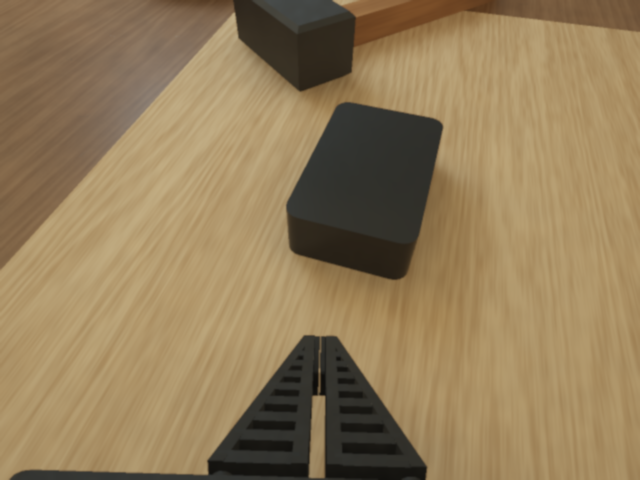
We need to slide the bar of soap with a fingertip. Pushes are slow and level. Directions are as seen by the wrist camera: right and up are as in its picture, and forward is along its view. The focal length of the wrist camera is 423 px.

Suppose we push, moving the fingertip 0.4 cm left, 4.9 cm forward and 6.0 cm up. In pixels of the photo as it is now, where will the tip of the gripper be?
[311, 190]

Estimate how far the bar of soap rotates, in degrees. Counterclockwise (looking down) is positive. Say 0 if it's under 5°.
-18

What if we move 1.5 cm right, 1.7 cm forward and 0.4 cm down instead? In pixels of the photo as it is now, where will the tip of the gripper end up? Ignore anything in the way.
[357, 344]

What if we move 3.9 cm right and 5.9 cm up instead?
[430, 179]

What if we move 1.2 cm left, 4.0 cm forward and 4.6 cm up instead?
[294, 219]

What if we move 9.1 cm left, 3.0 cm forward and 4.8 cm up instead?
[106, 215]
